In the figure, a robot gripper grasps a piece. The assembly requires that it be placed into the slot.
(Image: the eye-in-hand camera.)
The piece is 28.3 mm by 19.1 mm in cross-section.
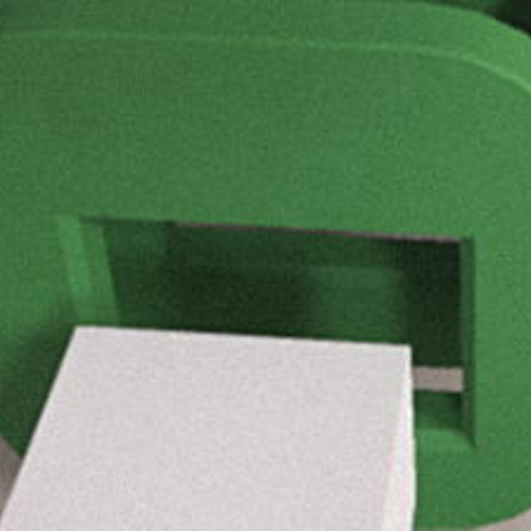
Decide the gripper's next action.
It's lined up and straight, so slide it straight in.

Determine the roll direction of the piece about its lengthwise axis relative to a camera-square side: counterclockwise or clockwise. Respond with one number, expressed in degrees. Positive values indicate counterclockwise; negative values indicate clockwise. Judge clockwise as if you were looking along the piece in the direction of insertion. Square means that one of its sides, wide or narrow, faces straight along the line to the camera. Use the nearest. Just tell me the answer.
14.2
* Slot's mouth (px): (274, 338)
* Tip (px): (253, 405)
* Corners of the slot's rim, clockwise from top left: (73, 226), (458, 248), (461, 442), (110, 419)
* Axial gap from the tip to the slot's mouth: 9.4 mm
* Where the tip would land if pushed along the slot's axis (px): (273, 326)
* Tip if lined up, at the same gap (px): (255, 418)
